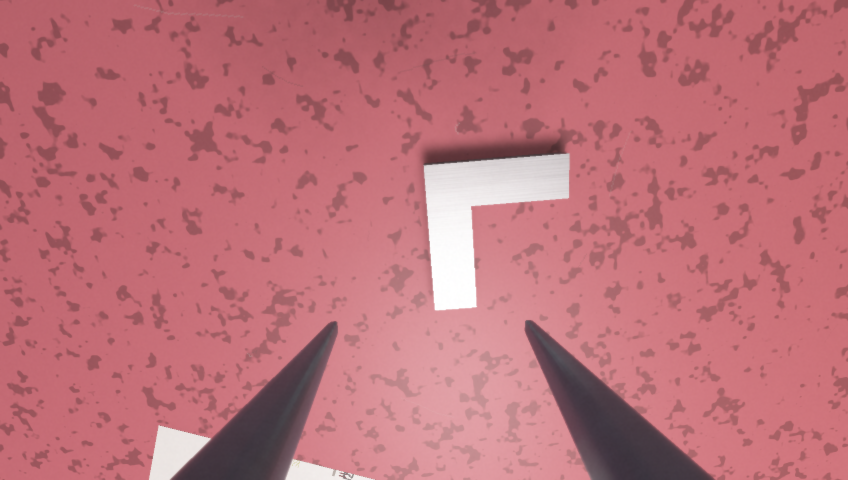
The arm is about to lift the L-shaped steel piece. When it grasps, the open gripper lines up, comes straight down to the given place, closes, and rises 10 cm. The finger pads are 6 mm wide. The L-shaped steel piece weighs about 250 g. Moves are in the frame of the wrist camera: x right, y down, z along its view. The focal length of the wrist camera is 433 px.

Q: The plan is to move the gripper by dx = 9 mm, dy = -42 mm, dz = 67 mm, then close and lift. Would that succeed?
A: No.

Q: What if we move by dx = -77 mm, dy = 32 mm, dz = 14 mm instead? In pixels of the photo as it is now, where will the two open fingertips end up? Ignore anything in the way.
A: (147, 401) and (319, 400)

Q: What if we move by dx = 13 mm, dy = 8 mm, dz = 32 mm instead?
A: (383, 330) and (538, 329)

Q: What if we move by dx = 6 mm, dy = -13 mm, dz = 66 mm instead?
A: (375, 275) and (506, 274)

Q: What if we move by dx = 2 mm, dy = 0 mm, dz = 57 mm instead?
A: (365, 303) and (502, 302)

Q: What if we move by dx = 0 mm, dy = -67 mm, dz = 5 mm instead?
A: (340, 142) and (521, 141)

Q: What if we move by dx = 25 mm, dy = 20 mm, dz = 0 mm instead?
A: (408, 384) and (594, 382)

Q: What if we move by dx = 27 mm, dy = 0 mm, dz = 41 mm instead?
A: (414, 308) and (562, 307)
